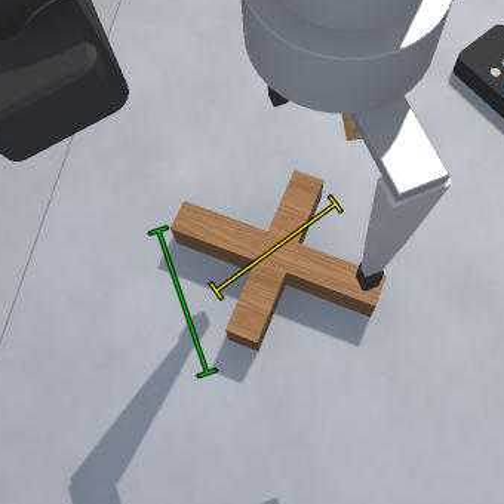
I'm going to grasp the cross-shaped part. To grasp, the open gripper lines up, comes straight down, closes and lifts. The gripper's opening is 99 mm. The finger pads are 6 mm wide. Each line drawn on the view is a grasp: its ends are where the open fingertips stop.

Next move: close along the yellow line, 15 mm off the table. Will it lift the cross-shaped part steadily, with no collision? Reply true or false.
true
